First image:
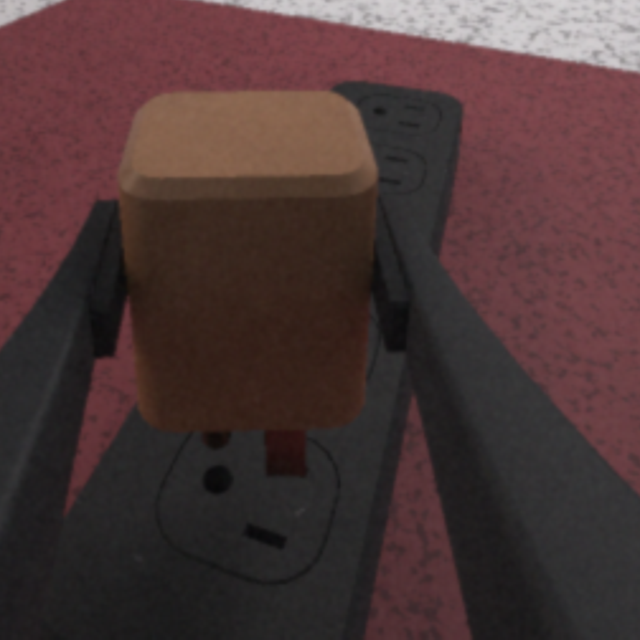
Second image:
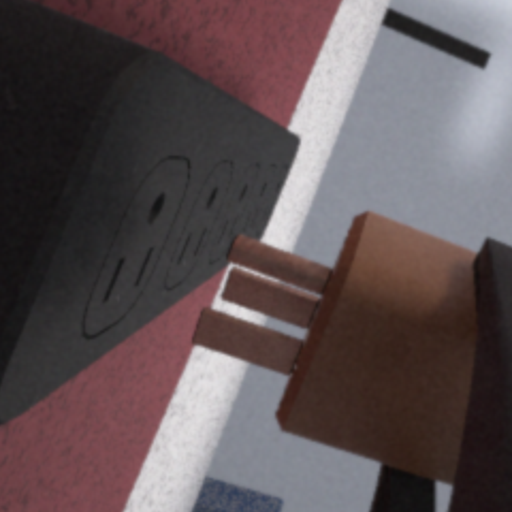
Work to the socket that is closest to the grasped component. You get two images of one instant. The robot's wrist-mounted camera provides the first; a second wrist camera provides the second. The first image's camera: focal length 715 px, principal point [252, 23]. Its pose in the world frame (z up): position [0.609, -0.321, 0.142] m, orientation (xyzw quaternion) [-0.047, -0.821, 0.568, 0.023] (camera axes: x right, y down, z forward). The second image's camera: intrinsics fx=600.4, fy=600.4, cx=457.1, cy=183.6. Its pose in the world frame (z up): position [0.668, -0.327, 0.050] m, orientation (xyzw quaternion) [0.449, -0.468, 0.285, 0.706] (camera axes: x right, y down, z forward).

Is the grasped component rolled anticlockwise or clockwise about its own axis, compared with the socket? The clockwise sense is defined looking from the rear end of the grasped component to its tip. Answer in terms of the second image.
anticlockwise

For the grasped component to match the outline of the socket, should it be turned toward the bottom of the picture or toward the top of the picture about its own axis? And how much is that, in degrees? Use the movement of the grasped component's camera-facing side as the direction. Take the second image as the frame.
21° up

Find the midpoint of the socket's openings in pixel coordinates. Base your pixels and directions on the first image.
[249, 490]

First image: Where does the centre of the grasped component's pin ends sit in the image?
[251, 438]

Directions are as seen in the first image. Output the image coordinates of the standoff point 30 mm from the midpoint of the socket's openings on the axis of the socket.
[245, 356]

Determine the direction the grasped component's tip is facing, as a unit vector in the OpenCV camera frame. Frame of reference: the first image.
[0.01, 0.93, 0.36]

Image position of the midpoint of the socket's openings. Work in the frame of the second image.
[142, 243]

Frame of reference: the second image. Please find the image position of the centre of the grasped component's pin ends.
[220, 276]

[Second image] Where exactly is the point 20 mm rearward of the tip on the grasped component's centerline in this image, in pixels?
[338, 318]

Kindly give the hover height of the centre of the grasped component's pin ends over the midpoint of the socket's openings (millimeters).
13.1

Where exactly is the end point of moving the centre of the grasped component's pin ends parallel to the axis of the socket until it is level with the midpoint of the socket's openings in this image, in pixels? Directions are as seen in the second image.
[139, 248]

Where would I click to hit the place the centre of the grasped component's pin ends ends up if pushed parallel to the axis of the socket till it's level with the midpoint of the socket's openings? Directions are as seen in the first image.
[253, 493]

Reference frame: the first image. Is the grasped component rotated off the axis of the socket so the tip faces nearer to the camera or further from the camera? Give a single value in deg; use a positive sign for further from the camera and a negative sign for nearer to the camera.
0
